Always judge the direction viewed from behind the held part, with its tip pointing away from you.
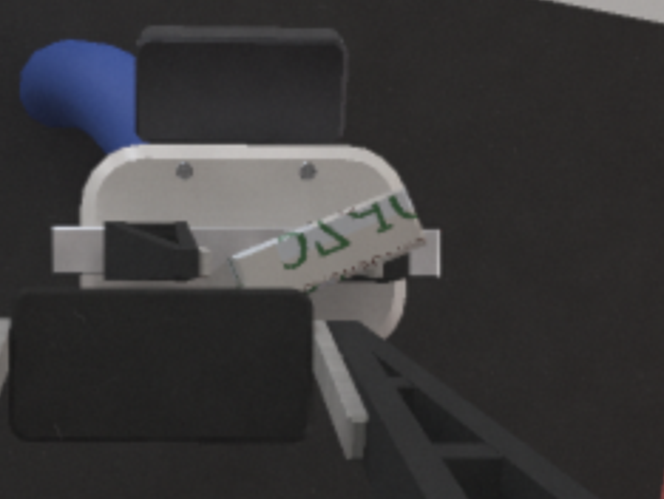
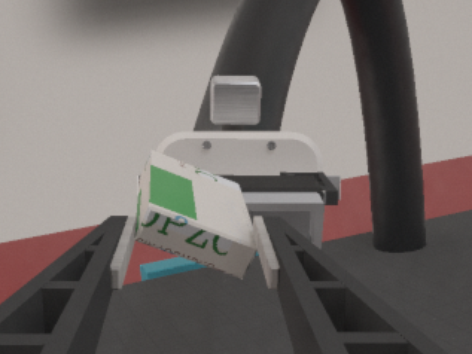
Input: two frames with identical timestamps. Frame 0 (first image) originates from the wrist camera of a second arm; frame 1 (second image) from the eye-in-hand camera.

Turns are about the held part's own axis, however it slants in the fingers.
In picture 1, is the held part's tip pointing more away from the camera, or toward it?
Toward
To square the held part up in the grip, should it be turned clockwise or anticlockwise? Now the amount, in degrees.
Anticlockwise, 23 degrees
